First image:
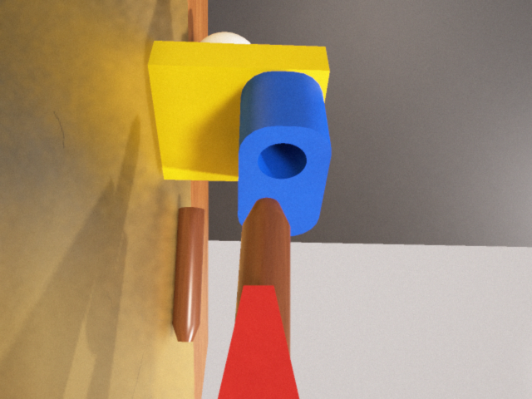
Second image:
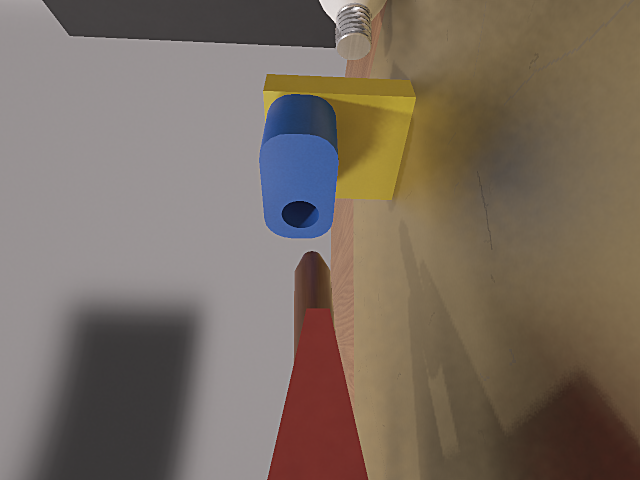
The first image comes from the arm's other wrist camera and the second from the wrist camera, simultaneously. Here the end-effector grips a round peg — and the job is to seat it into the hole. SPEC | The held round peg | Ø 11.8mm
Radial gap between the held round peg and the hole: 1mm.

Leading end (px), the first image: [267, 205]
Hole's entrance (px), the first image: [282, 161]
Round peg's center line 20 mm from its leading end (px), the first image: [264, 275]
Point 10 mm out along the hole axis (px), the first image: [283, 187]
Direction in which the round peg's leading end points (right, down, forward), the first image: [0.04, -0.77, 0.63]
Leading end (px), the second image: [311, 257]
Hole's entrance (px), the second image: [300, 215]
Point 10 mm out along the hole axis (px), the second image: [299, 234]
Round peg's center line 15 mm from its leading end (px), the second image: [313, 292]
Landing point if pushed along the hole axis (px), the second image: [312, 219]
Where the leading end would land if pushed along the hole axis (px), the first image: [266, 155]

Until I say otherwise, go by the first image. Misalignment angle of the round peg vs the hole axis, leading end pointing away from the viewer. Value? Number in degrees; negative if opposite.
-3.5

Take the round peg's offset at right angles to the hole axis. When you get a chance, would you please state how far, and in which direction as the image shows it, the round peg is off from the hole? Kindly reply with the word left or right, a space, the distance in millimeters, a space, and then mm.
left 4.4 mm

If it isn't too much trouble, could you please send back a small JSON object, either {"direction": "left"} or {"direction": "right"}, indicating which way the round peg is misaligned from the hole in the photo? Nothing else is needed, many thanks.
{"direction": "left"}

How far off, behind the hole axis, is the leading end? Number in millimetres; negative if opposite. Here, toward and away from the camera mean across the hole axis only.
-2.6

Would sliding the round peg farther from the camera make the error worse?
No

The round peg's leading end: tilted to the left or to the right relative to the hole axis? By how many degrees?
Right, 2.8°

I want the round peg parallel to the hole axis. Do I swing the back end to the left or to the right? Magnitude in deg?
Right, 2.8°

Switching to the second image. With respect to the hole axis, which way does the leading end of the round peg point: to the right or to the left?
Left

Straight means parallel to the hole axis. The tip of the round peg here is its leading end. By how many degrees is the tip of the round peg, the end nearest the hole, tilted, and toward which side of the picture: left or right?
2.4° to the left
